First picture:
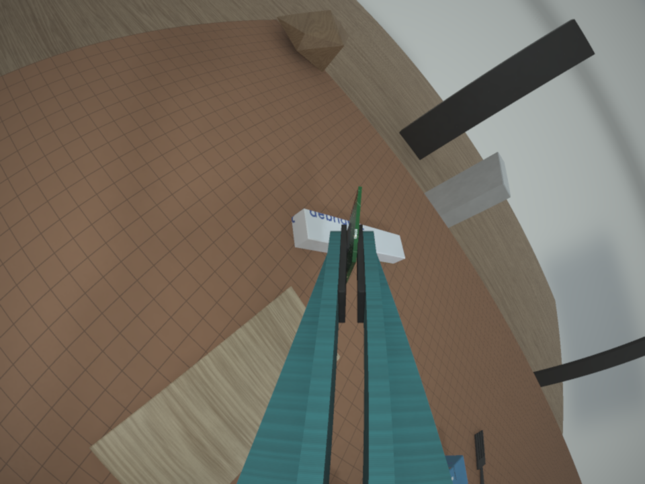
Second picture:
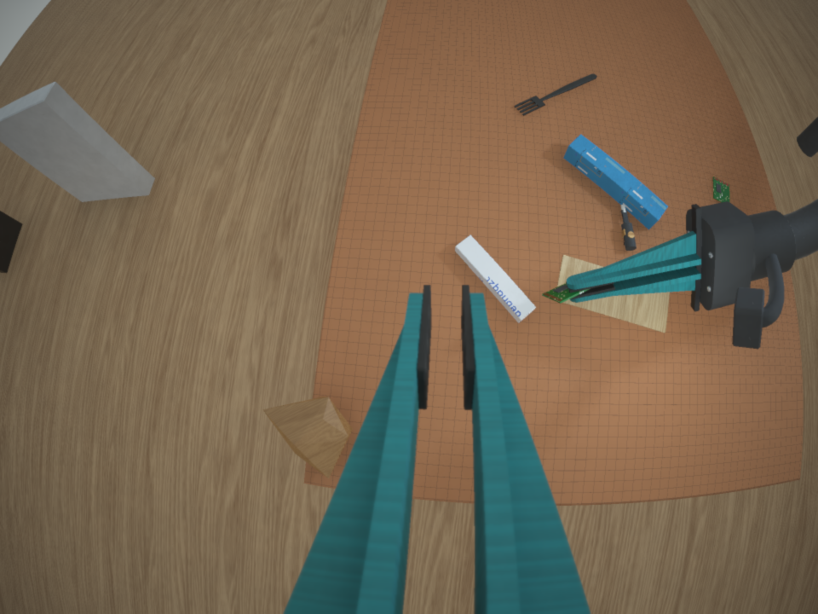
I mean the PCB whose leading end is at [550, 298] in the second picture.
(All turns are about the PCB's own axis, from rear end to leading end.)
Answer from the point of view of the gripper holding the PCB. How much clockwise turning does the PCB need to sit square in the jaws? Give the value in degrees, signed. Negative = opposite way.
-8.7
